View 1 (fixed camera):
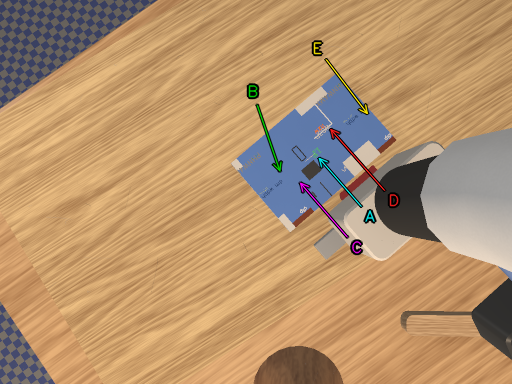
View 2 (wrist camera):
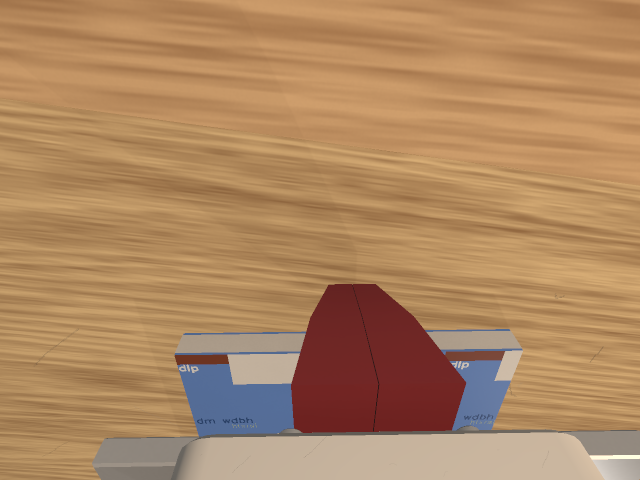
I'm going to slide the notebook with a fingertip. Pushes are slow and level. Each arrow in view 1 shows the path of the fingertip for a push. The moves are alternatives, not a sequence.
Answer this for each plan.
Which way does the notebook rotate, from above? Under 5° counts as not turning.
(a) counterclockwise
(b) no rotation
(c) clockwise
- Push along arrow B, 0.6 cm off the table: a
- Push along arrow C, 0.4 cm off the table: c
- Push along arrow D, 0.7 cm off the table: a
